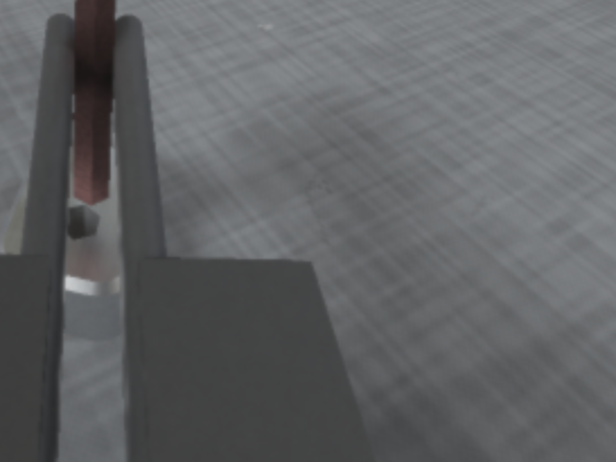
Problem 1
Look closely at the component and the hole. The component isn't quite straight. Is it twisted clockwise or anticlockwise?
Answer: anticlockwise
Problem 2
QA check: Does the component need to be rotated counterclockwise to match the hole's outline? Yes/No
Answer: No
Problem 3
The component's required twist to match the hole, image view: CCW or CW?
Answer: CW
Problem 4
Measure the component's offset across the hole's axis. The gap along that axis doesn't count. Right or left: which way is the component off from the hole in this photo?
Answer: It's off to the right.
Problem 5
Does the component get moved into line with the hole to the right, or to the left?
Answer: left
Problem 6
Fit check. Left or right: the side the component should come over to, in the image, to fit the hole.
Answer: Left
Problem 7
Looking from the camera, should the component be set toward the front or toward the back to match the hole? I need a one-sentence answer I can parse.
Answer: It should be set toward the front.
